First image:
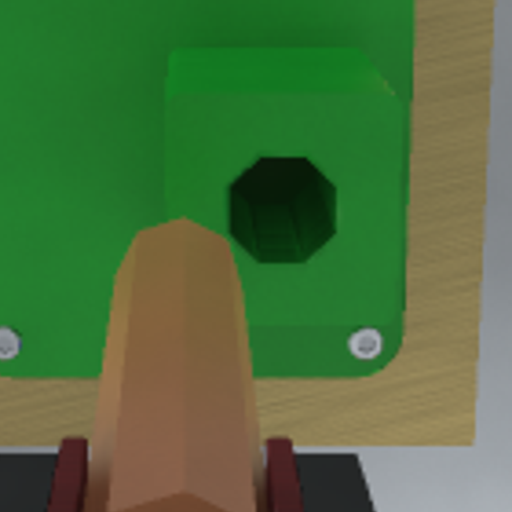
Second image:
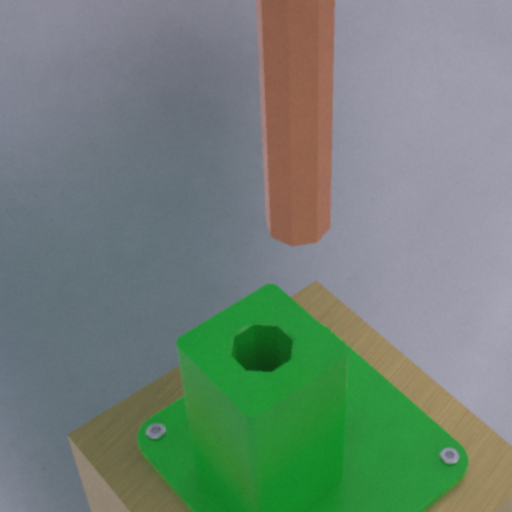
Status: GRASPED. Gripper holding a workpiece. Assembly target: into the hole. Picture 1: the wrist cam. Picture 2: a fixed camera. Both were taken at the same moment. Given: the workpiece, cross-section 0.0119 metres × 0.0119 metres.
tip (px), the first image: (178, 279)
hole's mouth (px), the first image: (282, 211)
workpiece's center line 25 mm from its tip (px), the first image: (178, 339)
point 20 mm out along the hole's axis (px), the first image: (291, 246)
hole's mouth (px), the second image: (262, 346)
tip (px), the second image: (298, 224)
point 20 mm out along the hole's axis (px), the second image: (258, 280)
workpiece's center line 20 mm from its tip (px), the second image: (297, 144)
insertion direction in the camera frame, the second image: [-0.02, 0.70, 0.71]
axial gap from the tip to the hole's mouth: 26.5 mm
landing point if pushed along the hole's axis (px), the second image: (299, 313)
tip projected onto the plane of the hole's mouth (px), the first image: (179, 229)

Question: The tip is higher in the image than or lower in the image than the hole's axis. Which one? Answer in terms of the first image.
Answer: lower

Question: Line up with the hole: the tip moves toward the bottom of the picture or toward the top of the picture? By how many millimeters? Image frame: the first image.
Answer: up, 2.1 mm

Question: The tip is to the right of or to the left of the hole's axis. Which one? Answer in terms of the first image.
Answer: left

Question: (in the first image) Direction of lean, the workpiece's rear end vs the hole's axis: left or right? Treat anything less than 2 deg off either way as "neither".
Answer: neither

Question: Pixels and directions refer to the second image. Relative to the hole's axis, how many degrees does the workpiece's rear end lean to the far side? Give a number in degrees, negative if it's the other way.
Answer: 0

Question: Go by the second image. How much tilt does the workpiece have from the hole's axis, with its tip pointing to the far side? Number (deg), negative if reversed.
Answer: 0
